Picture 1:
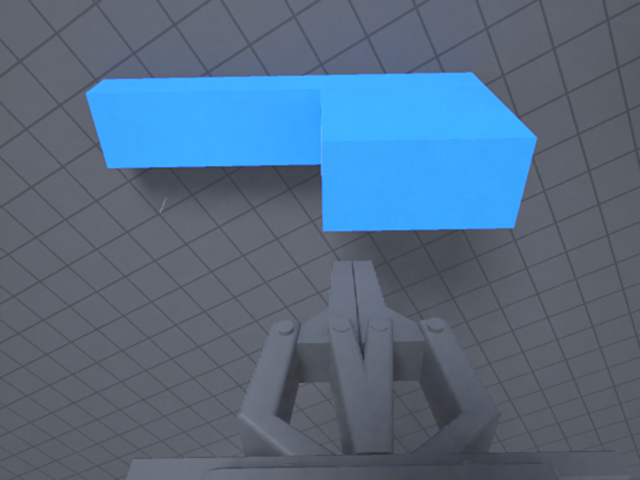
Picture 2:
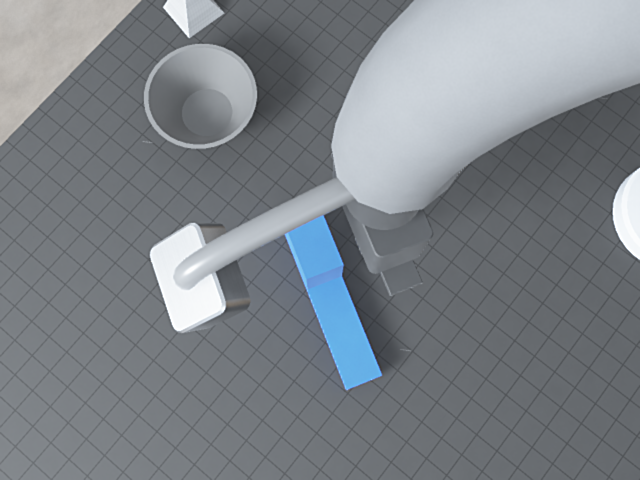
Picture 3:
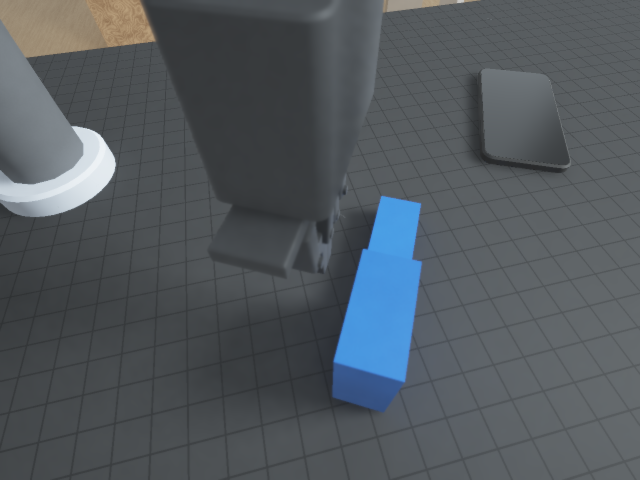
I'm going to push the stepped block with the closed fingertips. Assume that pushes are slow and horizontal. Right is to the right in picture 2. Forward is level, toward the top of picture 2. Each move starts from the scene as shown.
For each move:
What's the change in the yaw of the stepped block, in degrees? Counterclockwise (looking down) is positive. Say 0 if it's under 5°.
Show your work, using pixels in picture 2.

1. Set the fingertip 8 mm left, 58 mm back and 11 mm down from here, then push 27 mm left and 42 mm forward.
Center of mass: [320, 269]
Path: [358, 323] to [321, 266]
The line of the push goes through the center of mass.
That leaves almost no lever to turn it.
Answer: 0

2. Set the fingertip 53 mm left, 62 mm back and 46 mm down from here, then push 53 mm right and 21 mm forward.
Center of mass: [320, 269]
Path: [297, 334] to [365, 308]
Looking along the push, its line passes 39 mm right of the center of mass.
Pushing on the right turns it counterclockwise.
Answer: 35

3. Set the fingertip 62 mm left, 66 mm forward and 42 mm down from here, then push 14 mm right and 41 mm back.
Center of mass: [320, 269]
Path: [286, 175] to [303, 223]
The line of the push goes through the center of mass.
That leaves almost no lever to turn it.
Answer: 0

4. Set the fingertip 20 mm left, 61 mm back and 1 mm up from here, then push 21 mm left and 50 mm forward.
Center of mass: [320, 269]
Path: [341, 326] to [312, 257]
Looking along the push, its line passes 4 mm left of the center of mass.
That leaves almost no lever to turn it.
Answer: 0

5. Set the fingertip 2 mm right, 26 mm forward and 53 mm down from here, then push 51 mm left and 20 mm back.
Center of mass: [320, 269]
Path: [366, 225] to [303, 249]
Looking along the push, its line passes 23 mm right of the center of mass.
Pushing on the right turns it counterclockwise.
Answer: 13
